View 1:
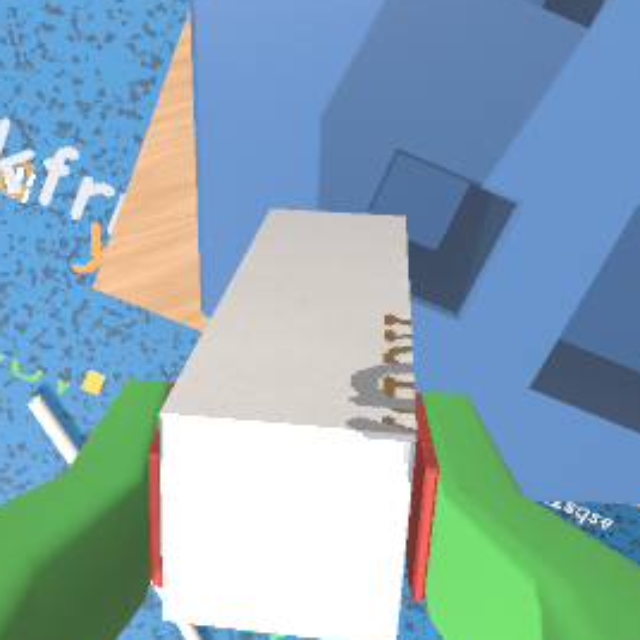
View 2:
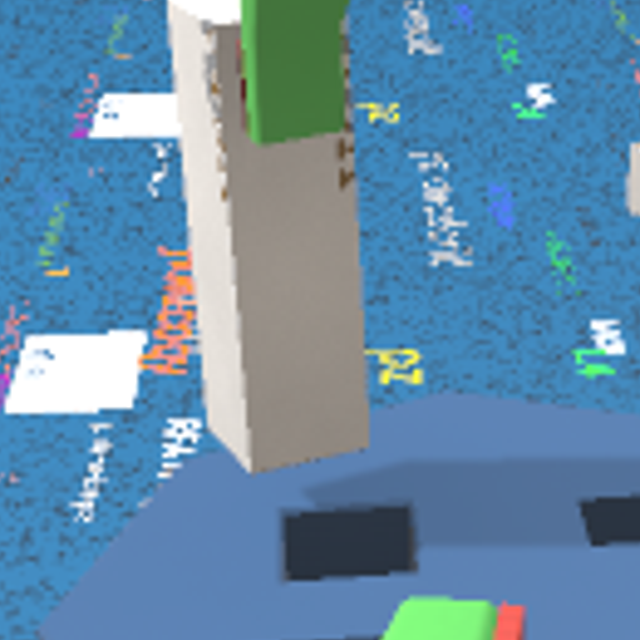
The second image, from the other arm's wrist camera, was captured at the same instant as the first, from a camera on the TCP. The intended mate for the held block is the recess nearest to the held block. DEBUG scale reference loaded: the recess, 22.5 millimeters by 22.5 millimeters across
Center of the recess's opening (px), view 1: [429, 237]
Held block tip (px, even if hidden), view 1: [334, 275]
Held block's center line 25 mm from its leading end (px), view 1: [323, 329]
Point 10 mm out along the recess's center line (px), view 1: [435, 255]
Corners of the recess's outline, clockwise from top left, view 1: [399, 154], [518, 204], [458, 315], [344, 269]
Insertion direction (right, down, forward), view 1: [0.08, -0.38, 0.92]
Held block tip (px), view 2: [288, 438]
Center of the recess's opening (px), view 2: [348, 539]
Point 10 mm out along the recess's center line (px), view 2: [345, 489]
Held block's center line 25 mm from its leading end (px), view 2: [278, 304]
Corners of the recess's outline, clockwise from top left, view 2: [281, 510], [409, 501], [418, 569], [283, 579]
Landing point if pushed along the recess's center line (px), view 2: [293, 500]
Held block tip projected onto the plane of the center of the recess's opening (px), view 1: [334, 252]

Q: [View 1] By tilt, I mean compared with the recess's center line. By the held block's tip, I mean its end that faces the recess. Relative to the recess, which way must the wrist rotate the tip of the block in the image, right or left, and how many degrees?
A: Left, 3 degrees

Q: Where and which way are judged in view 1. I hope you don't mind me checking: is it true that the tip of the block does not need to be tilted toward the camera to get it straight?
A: No

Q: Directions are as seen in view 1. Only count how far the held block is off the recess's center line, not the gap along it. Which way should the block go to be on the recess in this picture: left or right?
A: right

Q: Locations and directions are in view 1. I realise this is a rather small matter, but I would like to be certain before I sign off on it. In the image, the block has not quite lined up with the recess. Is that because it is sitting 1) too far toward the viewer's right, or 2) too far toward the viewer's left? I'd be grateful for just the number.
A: 2

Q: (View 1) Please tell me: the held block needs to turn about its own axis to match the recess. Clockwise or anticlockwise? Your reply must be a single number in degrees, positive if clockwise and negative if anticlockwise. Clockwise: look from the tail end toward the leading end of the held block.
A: 21

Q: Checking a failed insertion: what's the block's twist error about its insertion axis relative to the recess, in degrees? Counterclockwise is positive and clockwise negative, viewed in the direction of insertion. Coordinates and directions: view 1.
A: 21°
